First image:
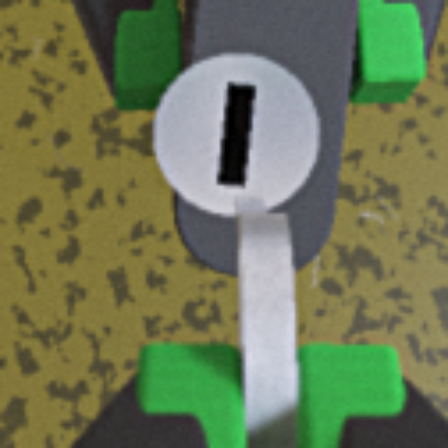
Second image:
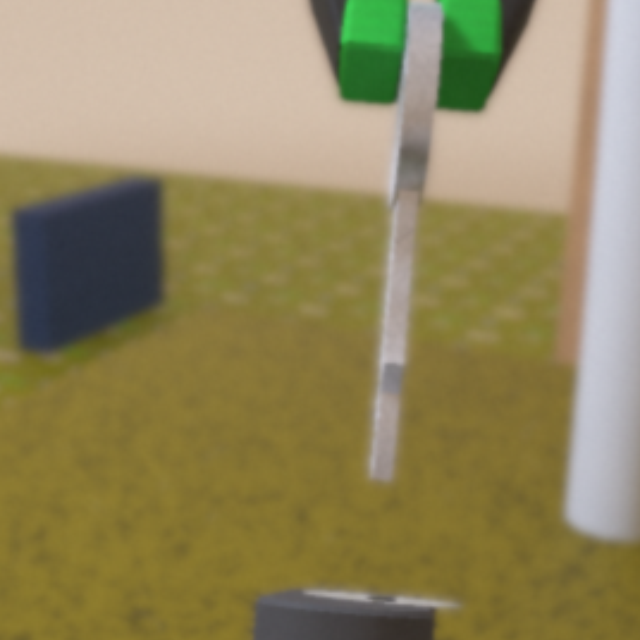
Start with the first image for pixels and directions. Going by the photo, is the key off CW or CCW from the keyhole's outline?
It's off 6° CCW.
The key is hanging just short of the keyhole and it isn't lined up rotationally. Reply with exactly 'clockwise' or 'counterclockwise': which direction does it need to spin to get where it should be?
clockwise
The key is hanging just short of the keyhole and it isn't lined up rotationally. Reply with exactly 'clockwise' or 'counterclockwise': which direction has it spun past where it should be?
counterclockwise
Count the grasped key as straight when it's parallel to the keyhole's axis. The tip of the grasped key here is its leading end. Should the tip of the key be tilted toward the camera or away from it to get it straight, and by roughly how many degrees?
Toward the camera, 2°
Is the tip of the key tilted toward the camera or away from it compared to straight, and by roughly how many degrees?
Away from the camera, 2°
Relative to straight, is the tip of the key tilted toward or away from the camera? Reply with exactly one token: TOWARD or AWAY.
AWAY
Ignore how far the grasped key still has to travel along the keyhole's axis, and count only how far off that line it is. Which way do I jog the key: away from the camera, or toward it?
toward
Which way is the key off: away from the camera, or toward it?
away
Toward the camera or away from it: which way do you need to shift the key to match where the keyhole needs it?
Toward
